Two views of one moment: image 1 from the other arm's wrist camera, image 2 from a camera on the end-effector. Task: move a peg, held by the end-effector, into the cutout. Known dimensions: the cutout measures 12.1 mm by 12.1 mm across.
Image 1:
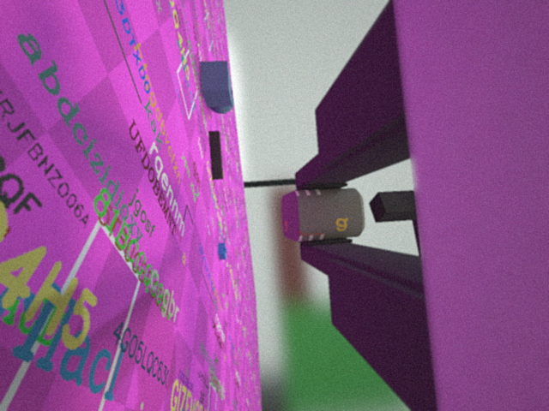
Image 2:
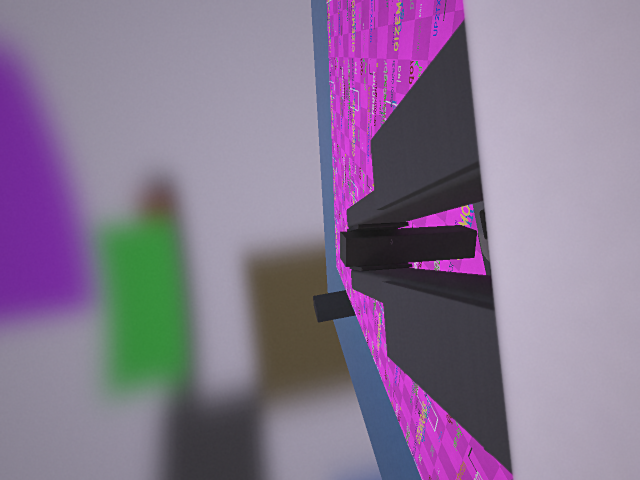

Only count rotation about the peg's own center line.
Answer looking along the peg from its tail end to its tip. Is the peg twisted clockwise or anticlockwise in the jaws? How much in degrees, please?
18° clockwise
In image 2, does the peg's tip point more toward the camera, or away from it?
away
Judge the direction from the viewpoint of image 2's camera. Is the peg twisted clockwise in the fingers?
yes
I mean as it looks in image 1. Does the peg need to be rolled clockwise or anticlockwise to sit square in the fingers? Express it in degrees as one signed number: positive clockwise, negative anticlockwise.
+18
